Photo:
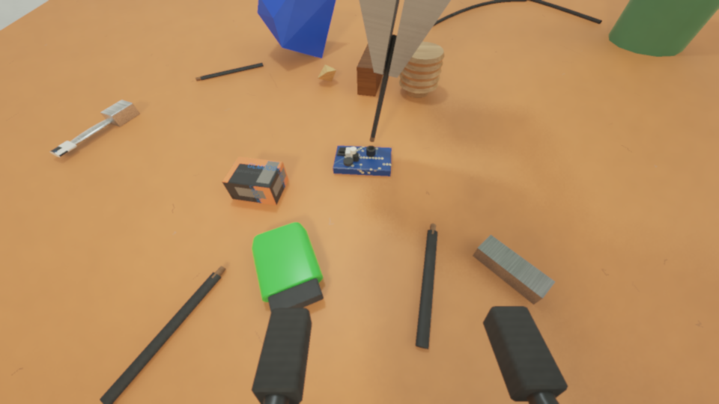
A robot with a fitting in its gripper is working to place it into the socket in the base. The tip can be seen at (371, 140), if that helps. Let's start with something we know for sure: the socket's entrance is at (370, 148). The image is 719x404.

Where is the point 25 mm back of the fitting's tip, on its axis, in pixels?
(378, 111)
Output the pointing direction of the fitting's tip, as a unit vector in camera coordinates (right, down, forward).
[-0.14, 0.64, 0.75]
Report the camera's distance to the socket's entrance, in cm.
21.3 cm
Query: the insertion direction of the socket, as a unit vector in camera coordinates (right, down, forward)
[0.02, 0.62, 0.79]
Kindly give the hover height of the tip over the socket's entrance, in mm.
2 mm
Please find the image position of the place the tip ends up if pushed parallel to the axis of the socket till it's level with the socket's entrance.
(371, 142)
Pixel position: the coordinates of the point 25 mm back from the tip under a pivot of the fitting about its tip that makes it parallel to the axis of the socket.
(372, 112)
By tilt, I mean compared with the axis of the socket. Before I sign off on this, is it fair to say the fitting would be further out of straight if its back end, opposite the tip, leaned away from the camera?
Yes
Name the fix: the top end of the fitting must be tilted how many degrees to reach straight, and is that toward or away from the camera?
3 degrees toward the camera
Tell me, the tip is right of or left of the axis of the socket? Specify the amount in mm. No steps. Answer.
right, 1 mm
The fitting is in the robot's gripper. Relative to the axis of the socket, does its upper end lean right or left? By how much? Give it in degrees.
right, 9°
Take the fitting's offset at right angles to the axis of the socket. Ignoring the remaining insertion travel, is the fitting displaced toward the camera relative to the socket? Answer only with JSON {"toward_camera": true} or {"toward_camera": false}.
{"toward_camera": false}
